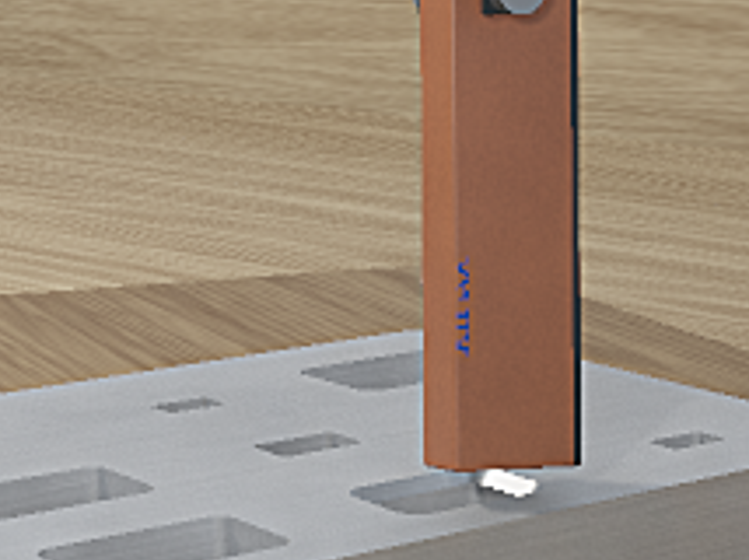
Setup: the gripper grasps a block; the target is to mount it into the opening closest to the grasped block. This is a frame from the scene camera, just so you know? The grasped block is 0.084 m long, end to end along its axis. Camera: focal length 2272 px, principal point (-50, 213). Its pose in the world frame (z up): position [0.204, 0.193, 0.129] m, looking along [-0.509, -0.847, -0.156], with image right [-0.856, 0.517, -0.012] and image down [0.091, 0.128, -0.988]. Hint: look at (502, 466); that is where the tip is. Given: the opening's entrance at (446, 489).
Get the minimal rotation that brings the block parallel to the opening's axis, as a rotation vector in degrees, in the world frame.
[-7, 5, 0]
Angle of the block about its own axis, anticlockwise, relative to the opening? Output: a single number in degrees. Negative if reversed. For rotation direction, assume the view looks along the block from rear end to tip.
-12.5
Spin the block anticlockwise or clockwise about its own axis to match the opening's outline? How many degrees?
anticlockwise, 12.5°
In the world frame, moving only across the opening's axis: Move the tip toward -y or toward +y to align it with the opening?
-y
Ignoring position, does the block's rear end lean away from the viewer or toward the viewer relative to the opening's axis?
away
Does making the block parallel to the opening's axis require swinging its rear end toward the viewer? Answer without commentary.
yes
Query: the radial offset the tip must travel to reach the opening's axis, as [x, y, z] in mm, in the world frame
[5.8, -5.2, 0.0]
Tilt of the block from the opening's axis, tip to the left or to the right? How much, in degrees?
right, 1.8°
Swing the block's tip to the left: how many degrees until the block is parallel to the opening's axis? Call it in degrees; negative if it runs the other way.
1.8
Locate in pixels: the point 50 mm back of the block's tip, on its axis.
(499, 114)
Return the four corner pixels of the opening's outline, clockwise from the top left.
(357, 492), (476, 468), (533, 486), (413, 512)
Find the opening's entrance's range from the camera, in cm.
33.5 cm
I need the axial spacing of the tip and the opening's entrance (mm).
3.8 mm
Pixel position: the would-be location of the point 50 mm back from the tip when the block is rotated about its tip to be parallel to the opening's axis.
(512, 116)
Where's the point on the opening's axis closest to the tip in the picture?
(446, 464)
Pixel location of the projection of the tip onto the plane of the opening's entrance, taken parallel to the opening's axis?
(502, 491)
